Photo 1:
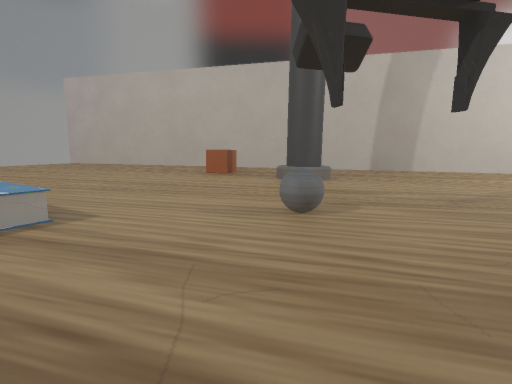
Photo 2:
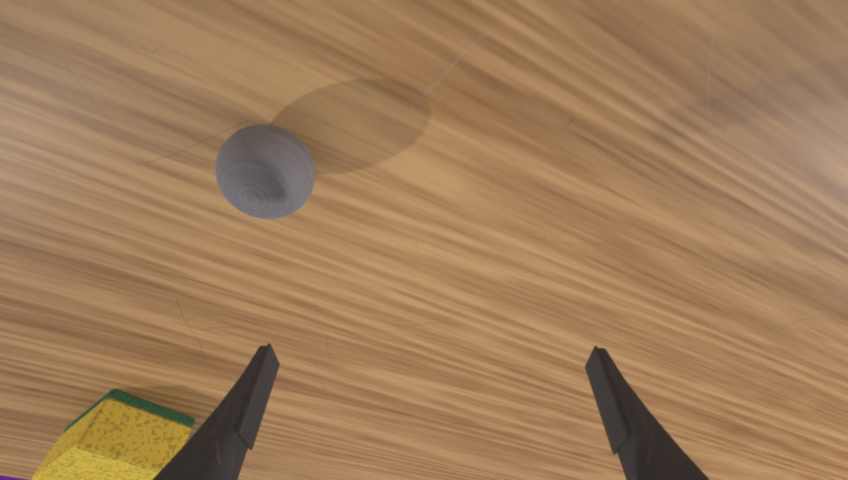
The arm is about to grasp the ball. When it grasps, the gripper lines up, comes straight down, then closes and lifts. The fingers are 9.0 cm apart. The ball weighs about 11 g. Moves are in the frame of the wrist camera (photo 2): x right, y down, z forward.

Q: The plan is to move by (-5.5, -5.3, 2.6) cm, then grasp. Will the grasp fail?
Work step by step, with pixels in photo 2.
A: Open fingertips: (149, 184) and (402, 184)
Their height above the table: 1.9 cm
Way in: clear.
The fingers overlap it by 1.4 cm from their tips.
Width at the pads: 3.1 cm
Once gripped, the pads press on it about 10° from head-on.
Weight: about 11 g
Center of mass: (267, 172), 0.3 cm horizontally from the middle of where it's gripped
The pads can hold that.
Answer: No

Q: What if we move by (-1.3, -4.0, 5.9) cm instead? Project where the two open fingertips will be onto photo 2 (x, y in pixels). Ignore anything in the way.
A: (296, 223) and (502, 223)

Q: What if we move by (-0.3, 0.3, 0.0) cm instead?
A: (264, 363) and (577, 365)

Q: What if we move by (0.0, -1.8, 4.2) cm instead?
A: (315, 278) and (544, 279)
